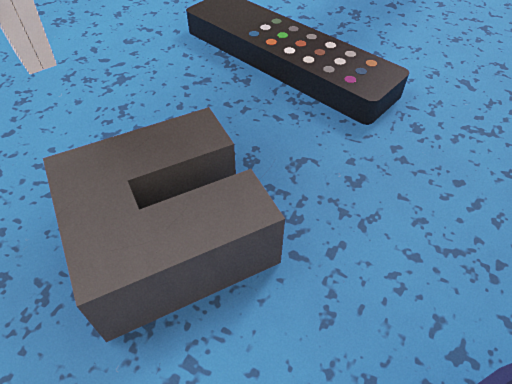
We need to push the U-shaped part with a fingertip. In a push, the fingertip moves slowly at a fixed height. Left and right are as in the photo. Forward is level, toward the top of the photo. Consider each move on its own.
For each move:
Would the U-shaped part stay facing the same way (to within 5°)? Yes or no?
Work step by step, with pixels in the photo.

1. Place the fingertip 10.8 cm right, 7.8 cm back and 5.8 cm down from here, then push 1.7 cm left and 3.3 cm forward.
Center of mass: (158, 213)
Path: (303, 300) to (259, 230)
Looking along the push, its line passes 3.8 cm right of the center of mass.
Pushing on the right turns it counterclockwise.
Answer: No

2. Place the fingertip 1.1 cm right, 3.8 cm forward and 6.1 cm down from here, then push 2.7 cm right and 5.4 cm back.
Center of mass: (158, 213)
Path: (122, 116) to (154, 186)
Looking along the push, its line passes 0.4 cm left of the center of mass.
That leaves almost no lever to turn it.
Answer: Yes

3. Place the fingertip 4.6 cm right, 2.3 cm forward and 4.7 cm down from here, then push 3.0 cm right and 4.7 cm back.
Center of mass: (158, 213)
Path: (173, 114) to (224, 179)
Looking along the push, its line passes 3.3 cm left of the center of mass.
Pushing on the left turns it clockwise.
Answer: No
